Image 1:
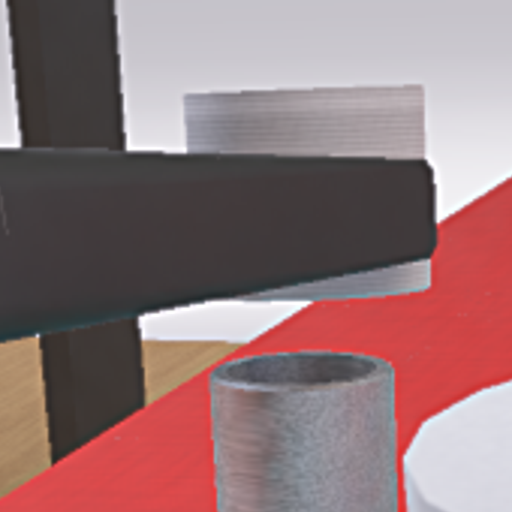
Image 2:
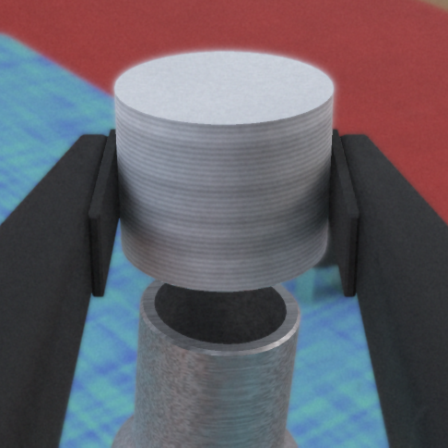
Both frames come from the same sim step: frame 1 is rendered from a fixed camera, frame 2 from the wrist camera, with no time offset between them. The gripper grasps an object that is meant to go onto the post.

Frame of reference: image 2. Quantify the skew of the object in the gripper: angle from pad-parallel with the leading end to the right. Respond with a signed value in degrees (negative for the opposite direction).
0
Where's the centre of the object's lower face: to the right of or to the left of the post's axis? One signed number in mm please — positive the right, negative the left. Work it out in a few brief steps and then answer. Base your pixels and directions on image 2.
Leading end at [223, 241], post at [220, 304]
Gap along the axis ≈ 7.0 mm
Pushed straight on, it lands at [219, 294]
Its miss has a component of 2.4 px to the left
Scale that way ≈ 8.87 px/mm
Offset = 2.4 / 8.87 = 0.3 mm
So: -0.3
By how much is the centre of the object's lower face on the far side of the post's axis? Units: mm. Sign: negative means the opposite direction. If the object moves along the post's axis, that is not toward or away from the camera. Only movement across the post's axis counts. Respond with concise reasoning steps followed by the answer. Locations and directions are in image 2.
Image 2: leading end at [223, 241], post at [220, 304]
Image 1: leading end at [314, 292], post at [301, 368]
Let g be the gap along the axis, d the offset away from image 2's camera, and s the offset to the right in image 2
s ≈ -0.3 mm
In image 2 it looks 7.0 mm out along the axis: 0.83 g + 0.55 d = 7.0
In image 1 it looks 1.6 mm across the axis (right is positive): 0.83 d + 0.56 s = 1.6
Solving: g = 7.0 mm, d = 2.1 mm
So: 2.1
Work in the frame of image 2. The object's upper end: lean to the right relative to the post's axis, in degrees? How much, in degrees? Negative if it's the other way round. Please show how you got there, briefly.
Leading end at [223, 241]
10 mm back along its center line: [223, 157]
If it were straight, that would be at [231, 160]
The difference has a component of 7.6 px to the left
At about 9.37 px/mm, that's 7.6 / 9.37 = 0.8 mm
Its upper end leans asin(0.8 / 10) = 5° that way, so its leading end points to the right
So: -5
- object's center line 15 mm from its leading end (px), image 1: [305, 126]
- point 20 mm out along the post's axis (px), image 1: [291, 151]
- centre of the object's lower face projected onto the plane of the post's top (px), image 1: [317, 365]
